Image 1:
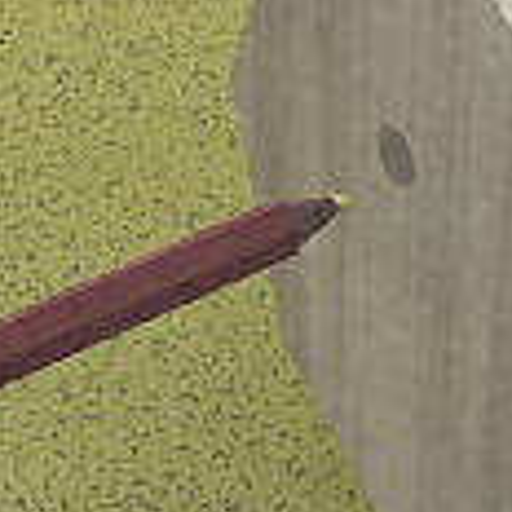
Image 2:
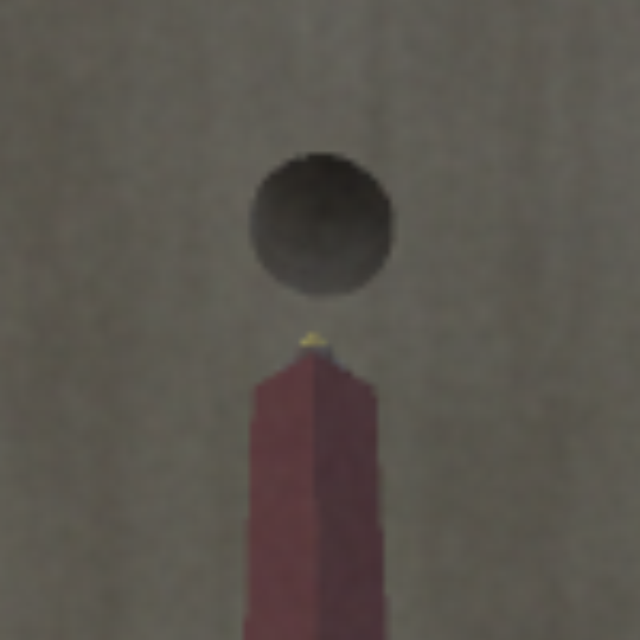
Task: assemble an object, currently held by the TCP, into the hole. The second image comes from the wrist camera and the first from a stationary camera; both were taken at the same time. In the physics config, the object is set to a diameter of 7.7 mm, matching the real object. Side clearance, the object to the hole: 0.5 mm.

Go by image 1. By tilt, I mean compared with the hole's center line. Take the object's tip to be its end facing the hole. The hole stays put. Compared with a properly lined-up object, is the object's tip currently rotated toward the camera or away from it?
The tip is rotated 4° away from the camera.
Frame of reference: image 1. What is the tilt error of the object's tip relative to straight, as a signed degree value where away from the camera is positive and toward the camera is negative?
+4°
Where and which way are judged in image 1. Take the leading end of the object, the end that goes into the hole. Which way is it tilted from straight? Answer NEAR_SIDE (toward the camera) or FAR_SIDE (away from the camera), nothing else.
FAR_SIDE
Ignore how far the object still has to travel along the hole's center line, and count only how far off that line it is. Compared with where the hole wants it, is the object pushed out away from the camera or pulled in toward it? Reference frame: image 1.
Pushed out
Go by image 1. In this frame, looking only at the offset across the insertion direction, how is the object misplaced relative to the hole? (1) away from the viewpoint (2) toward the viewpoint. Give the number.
1
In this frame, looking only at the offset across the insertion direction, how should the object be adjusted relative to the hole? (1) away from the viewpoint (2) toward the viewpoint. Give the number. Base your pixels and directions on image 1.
2
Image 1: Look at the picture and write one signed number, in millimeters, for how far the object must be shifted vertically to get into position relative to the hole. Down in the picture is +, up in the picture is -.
-3.0 mm
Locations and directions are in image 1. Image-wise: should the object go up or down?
Up
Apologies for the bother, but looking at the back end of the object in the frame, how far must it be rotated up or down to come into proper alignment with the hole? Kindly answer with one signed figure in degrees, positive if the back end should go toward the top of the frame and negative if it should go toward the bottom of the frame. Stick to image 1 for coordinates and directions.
+4°
